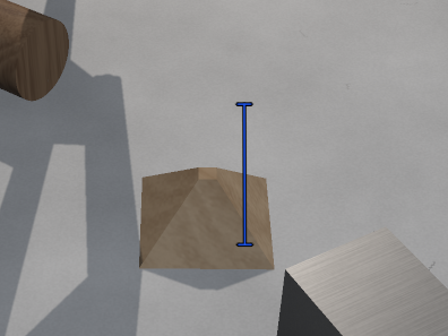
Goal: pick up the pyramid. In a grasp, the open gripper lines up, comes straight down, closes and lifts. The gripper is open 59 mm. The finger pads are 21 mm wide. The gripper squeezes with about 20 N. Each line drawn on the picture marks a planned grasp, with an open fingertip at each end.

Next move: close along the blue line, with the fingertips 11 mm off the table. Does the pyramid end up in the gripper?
No
